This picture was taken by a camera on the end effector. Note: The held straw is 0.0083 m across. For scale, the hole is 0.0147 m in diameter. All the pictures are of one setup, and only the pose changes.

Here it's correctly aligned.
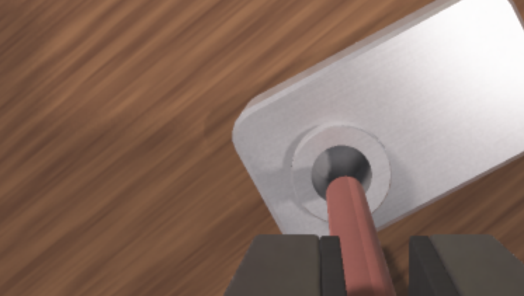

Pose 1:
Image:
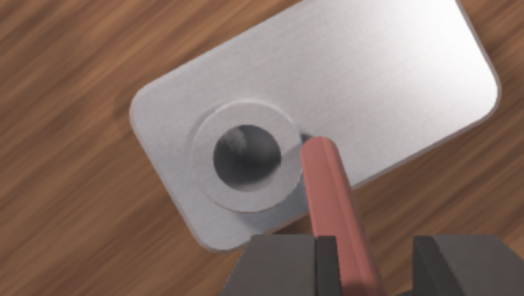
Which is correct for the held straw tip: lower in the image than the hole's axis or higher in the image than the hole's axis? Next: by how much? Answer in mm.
higher, 1.1 mm
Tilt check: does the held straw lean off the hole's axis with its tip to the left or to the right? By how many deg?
left, 3.4 deg
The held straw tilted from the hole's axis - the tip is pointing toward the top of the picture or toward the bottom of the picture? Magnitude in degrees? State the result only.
up, 6.4 deg
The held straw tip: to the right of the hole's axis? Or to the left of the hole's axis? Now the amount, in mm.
right, 15.5 mm

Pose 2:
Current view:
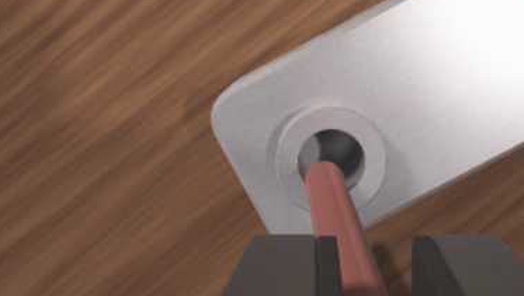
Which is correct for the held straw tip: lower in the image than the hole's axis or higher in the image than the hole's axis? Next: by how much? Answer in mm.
lower, 3.4 mm
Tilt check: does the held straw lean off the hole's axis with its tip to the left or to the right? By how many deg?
left, 2.7 deg
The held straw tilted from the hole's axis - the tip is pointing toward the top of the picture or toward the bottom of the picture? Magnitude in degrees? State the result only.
up, 2.3 deg
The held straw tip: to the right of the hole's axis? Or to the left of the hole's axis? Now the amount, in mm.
left, 1.6 mm

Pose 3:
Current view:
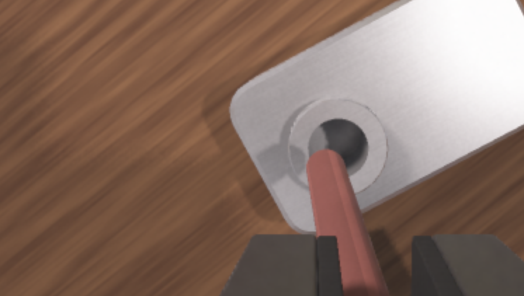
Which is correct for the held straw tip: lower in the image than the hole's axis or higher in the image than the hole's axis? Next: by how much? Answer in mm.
lower, 0.9 mm
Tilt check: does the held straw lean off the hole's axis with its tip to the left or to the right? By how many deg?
left, 2.6 deg
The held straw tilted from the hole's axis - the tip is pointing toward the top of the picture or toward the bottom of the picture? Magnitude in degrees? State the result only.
up, 5.6 deg
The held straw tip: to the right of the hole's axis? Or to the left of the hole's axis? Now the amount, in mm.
left, 3.5 mm

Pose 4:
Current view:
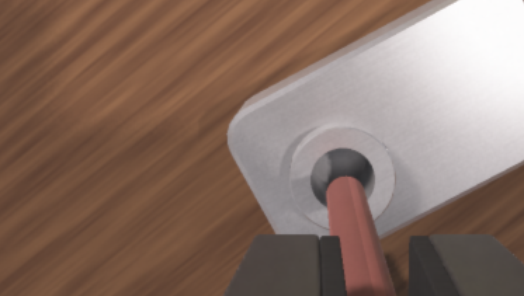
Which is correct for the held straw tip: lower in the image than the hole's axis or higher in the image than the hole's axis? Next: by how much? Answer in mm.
lower, 1.2 mm
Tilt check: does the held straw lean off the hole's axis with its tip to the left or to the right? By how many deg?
0.0 deg
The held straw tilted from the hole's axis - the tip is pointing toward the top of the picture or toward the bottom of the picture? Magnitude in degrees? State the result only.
0.0 deg
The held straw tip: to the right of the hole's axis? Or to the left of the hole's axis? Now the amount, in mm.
right, 0.2 mm

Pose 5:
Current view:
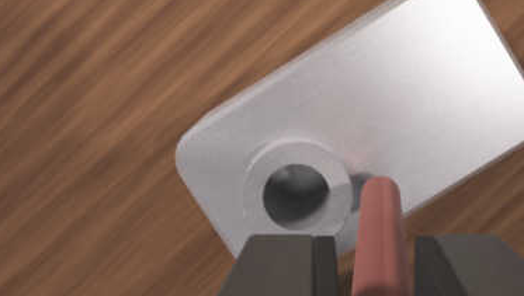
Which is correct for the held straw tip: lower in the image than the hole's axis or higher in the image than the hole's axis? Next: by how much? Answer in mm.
higher, 0.9 mm
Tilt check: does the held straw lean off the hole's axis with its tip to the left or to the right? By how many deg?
right, 4.6 deg
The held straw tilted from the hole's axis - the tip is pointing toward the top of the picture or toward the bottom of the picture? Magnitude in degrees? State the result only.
up, 0.1 deg
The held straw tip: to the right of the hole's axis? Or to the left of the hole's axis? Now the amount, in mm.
right, 18.1 mm

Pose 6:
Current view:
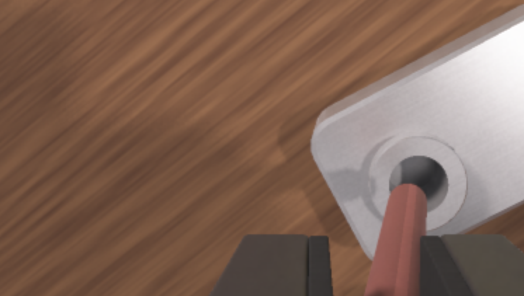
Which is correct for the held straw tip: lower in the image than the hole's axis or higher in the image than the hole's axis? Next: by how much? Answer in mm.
higher, 1.7 mm
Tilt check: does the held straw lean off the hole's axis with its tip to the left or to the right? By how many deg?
right, 5.6 deg
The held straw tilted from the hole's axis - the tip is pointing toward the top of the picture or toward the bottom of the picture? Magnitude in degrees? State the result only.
down, 0.7 deg
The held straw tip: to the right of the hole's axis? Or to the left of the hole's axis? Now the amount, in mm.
left, 4.8 mm

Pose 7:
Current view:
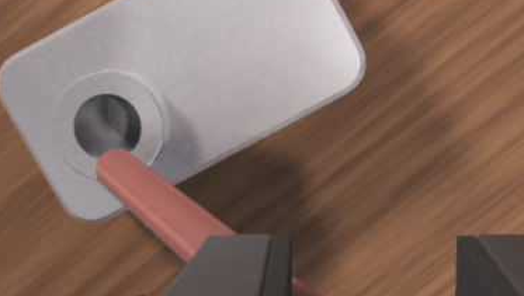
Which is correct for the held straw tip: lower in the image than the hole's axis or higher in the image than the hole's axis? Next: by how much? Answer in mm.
lower, 6.3 mm
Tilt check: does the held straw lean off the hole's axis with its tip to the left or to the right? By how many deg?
left, 29.4 deg
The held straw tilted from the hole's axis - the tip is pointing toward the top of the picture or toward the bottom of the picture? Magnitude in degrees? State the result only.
up, 5.6 deg
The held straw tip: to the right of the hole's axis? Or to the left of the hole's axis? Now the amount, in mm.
right, 5.1 mm
